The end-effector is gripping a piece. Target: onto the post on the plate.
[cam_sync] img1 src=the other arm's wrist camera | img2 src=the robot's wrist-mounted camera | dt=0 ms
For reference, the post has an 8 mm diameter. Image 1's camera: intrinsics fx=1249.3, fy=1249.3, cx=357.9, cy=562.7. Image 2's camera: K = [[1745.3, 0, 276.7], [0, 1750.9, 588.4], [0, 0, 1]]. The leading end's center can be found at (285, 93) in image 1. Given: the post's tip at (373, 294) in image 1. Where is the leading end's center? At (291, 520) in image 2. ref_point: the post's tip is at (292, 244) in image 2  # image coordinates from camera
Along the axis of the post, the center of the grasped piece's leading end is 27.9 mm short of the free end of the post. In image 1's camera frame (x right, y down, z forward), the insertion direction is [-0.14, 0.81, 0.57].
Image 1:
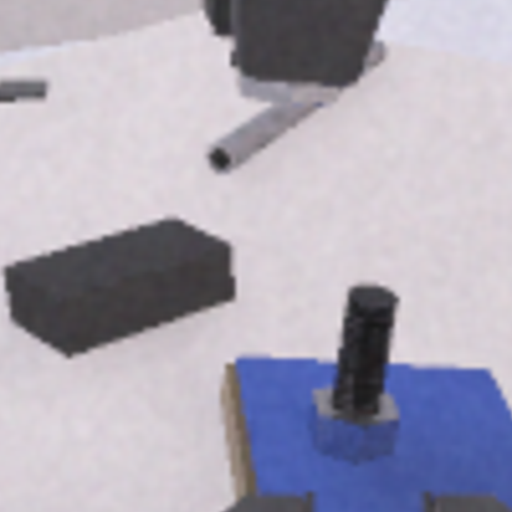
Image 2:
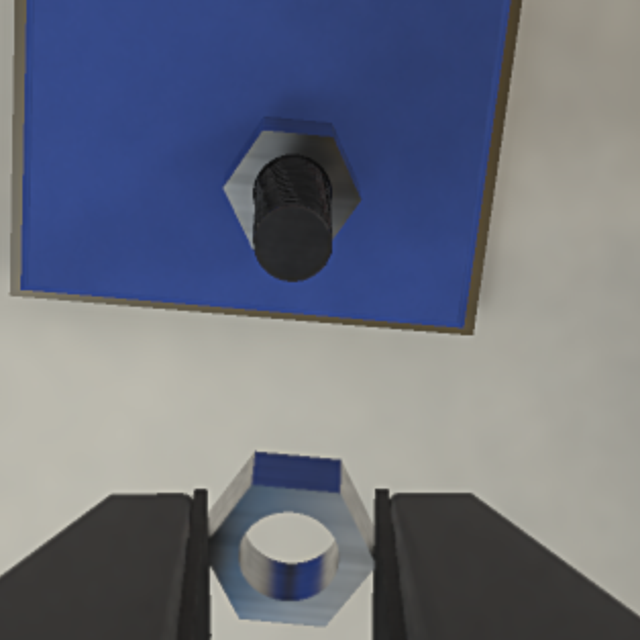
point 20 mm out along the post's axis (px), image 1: (394, 159)
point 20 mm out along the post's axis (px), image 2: (293, 311)
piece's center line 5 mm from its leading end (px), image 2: (289, 547)
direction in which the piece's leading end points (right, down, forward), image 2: [0.04, -0.49, 0.87]
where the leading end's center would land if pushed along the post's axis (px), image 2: (291, 402)
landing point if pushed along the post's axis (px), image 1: (265, 290)
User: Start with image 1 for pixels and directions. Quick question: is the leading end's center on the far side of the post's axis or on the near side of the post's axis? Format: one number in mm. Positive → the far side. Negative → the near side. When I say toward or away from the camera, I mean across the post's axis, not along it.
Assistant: -4.3
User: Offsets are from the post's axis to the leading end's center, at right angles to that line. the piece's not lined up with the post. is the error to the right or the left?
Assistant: to the left
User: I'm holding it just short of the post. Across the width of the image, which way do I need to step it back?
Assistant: To the right.
